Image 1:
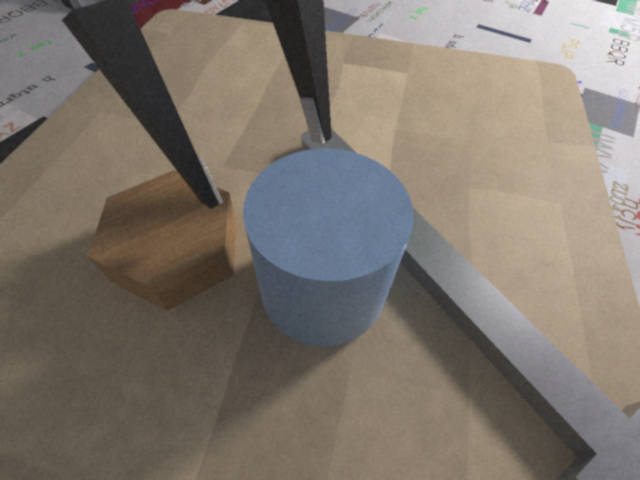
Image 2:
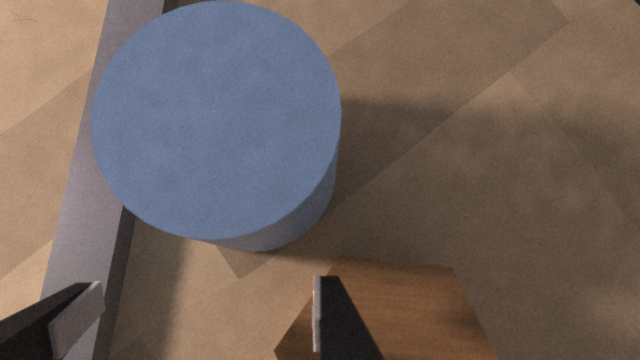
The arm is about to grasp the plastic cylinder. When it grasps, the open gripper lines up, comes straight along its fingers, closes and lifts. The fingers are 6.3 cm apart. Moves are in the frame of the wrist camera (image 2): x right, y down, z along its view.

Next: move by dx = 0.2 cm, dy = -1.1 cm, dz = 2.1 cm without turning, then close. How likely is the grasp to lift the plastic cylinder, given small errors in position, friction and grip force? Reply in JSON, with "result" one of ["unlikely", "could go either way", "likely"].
{"result": "unlikely"}

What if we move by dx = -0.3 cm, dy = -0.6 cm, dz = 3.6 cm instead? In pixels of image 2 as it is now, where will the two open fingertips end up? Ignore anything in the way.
[141, 256] and [307, 251]

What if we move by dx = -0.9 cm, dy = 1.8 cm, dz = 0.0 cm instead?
[75, 356] and [285, 350]
